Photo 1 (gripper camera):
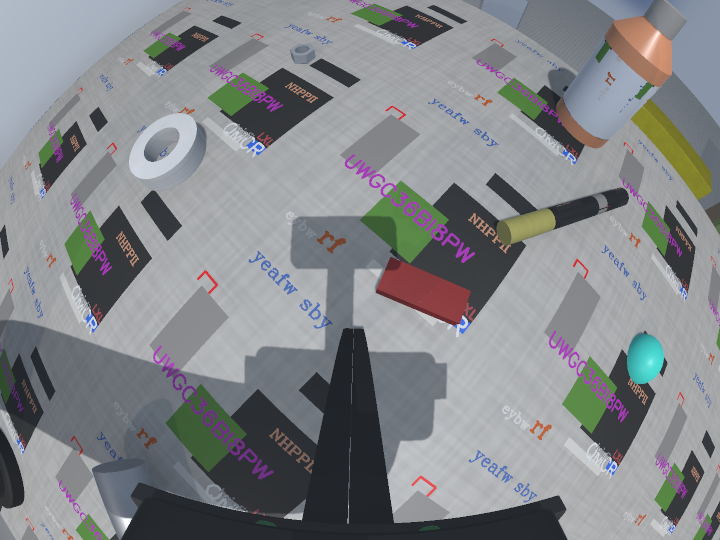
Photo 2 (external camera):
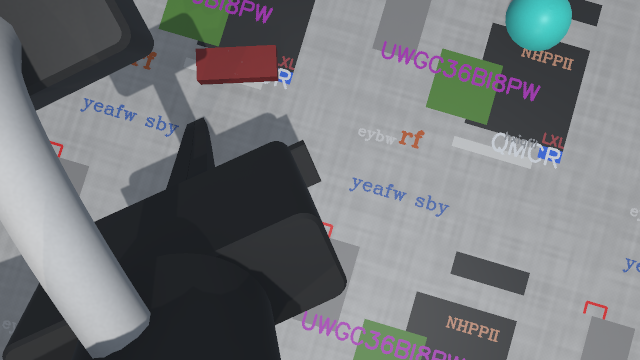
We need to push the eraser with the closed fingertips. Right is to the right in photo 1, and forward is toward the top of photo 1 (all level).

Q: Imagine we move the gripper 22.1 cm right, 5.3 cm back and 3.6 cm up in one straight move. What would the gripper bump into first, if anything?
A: Nothing

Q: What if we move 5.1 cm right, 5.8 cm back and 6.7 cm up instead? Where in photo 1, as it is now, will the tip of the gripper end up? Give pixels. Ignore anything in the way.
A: [494, 469]
